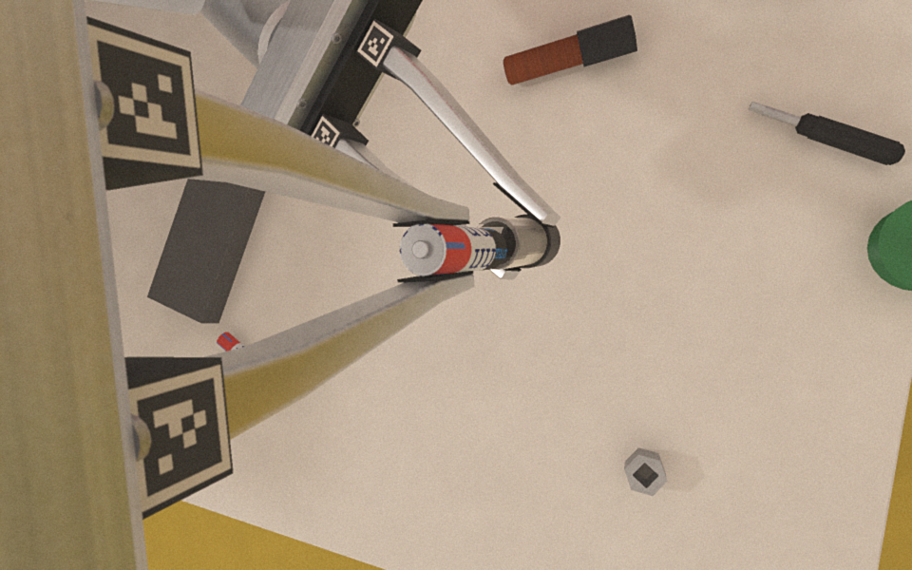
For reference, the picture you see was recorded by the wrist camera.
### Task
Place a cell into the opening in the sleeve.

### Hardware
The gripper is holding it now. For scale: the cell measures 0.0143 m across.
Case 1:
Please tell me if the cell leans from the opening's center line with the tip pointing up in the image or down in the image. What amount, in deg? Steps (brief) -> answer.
Tip at (487, 249)
50 mm back along its center line: (421, 249)
If it were straight, that would be at (416, 255)
The difference has a component of 5.5 px up in the image
At about 3.68 px/mm, that's 5.5 / 3.68 = 1.5 mm
Its rear end leans asin(1.5 / 50) = 2° that way, so its tip points down in the image
So: down, 2°
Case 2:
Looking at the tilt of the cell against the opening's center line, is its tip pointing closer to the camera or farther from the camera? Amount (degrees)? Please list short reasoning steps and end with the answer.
Tip at (487, 249)
50 mm back along its center line: (421, 249)
If it were straight, that would be at (416, 255)
The difference has a component of 5.6 px closer to the camera
At about 3.2 px/mm, that's 5.6 / 3.2 = 1.7 mm
Its rear end leans asin(1.7 / 50) = 2° that way, so its tip points farther from the camera
So: farther, 2°
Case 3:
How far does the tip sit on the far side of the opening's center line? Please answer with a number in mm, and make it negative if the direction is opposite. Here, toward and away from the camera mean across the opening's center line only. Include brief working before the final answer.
Tip at (487, 249), opening at (494, 243)
Gap along the axis ≈ 2.6 mm
Pushed straight in, it lands at (490, 248)
Its miss has a component of 4.3 px farther from the camera
Scale that way ≈ 2.63 px/mm
Offset = 4.3 / 2.63 = 1.6 mm
So: +1.6
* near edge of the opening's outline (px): (515, 241)
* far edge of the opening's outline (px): (474, 245)
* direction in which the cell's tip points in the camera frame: [0.41, -0.06, 0.91]
